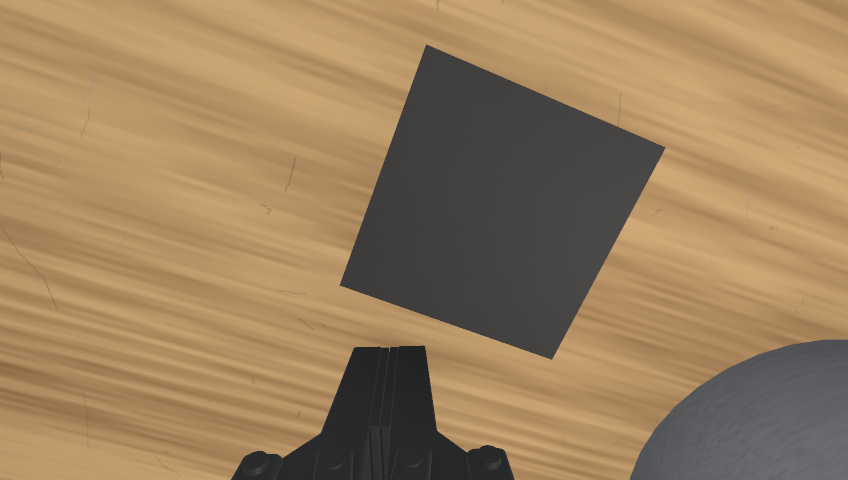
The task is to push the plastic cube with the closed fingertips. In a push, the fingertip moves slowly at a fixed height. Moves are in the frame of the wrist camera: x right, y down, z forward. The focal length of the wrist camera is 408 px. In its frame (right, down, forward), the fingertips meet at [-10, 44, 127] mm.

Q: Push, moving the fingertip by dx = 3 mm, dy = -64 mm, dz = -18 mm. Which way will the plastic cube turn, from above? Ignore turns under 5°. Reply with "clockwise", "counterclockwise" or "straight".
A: clockwise
